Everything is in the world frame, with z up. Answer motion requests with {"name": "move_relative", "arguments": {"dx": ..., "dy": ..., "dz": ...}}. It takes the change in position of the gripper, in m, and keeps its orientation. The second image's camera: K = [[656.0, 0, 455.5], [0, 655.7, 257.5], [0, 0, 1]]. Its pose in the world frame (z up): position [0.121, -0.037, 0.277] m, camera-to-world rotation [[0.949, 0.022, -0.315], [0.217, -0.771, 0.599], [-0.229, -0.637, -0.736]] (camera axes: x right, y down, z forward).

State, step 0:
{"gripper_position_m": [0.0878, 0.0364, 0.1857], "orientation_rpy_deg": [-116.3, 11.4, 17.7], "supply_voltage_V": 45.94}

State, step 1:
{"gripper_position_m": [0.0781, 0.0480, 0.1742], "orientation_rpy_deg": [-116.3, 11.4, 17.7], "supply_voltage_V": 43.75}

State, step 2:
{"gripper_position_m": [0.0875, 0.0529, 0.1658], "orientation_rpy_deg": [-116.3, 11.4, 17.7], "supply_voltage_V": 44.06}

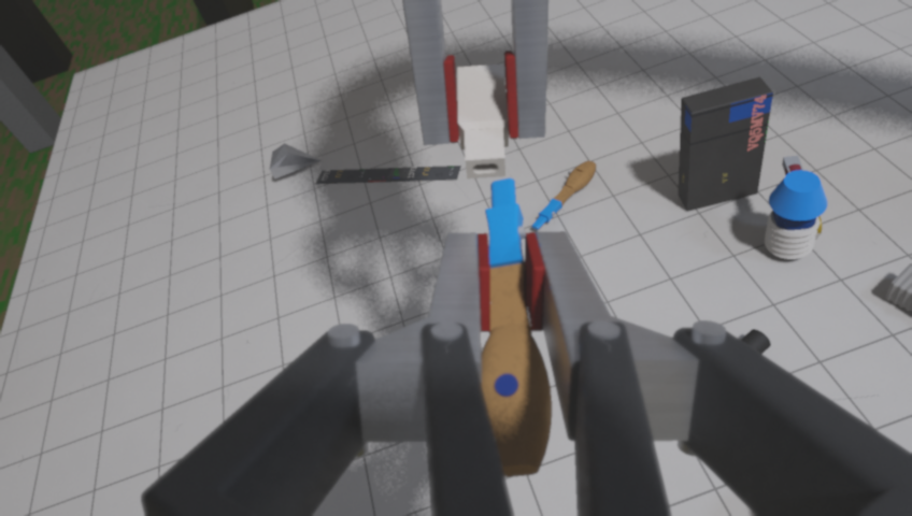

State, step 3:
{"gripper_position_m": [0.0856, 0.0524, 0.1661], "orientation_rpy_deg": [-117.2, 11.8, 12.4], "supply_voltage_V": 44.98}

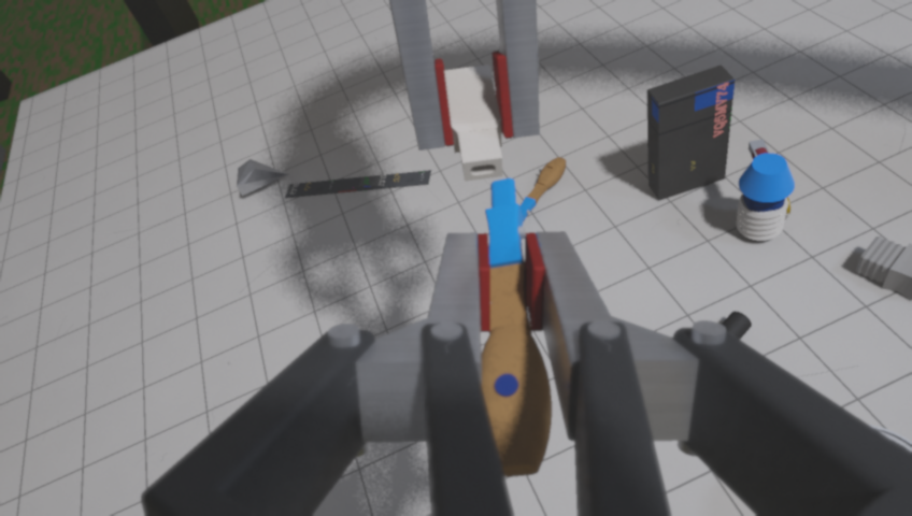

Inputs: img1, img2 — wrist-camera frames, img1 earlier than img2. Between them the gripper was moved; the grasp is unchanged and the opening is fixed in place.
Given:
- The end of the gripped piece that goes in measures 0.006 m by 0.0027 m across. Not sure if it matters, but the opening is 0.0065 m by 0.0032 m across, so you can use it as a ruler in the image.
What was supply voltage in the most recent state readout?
44.98 V
